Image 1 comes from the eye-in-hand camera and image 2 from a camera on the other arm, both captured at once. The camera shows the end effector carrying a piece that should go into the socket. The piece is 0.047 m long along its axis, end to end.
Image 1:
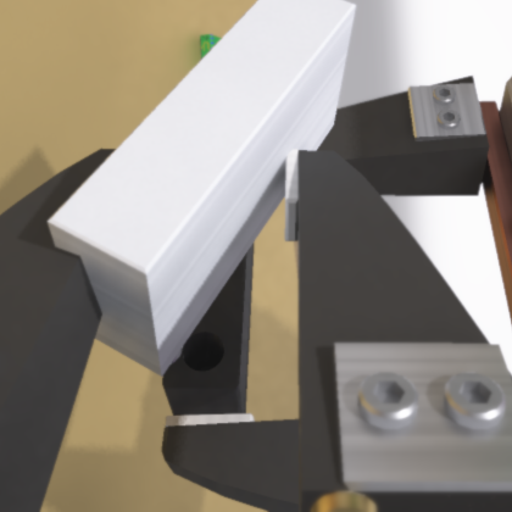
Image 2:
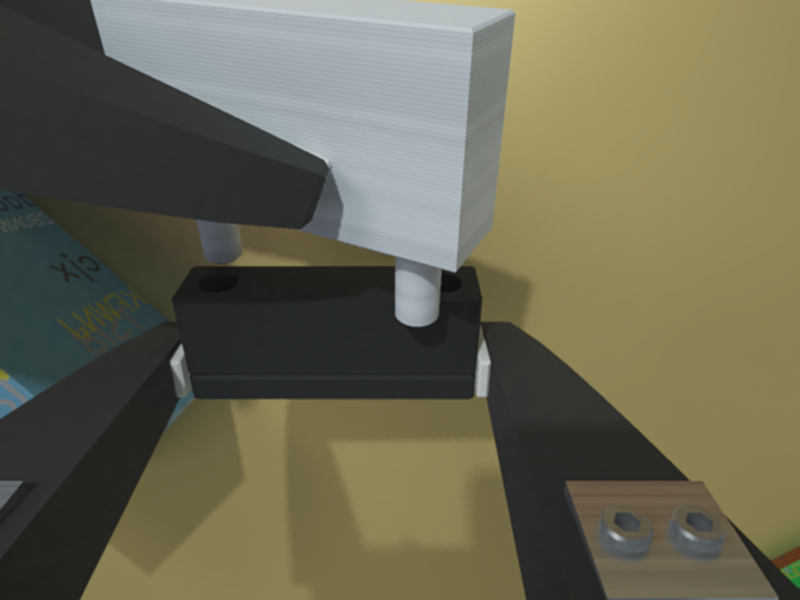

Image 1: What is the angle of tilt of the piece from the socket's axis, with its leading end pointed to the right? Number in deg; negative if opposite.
-4
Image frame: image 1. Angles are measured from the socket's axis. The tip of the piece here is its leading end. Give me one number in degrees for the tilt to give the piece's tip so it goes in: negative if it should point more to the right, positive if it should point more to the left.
-4°
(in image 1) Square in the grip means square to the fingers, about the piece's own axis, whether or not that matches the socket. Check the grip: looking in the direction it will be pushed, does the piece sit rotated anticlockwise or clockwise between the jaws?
It sits rotated clockwise between the jaws.
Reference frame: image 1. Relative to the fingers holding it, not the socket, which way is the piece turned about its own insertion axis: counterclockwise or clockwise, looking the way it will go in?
Clockwise
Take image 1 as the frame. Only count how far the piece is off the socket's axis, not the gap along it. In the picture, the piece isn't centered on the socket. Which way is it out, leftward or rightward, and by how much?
Rightward, 2 mm
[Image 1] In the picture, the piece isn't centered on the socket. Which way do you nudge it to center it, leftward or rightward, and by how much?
Leftward, 2 mm
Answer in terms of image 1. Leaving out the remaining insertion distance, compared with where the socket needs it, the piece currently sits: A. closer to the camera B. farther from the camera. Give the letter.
A
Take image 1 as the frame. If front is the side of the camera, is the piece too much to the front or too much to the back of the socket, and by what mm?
Too much to the front, 3 mm.
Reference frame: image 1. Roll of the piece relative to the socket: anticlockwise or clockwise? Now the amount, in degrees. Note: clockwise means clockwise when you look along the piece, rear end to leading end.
27 degrees clockwise
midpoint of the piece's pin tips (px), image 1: (224, 260)
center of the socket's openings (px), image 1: (212, 251)
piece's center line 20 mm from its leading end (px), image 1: (225, 200)
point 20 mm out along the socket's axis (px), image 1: (203, 192)
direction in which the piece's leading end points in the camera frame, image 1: [-0.09, 0.65, 0.76]
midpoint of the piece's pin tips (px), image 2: (313, 283)
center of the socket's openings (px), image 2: (330, 282)
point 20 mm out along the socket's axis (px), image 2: (323, 180)
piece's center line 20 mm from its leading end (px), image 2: (303, 181)
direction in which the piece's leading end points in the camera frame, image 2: [0.00, 0.82, 0.58]
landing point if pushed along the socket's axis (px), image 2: (313, 289)
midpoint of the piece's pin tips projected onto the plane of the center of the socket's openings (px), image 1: (224, 263)
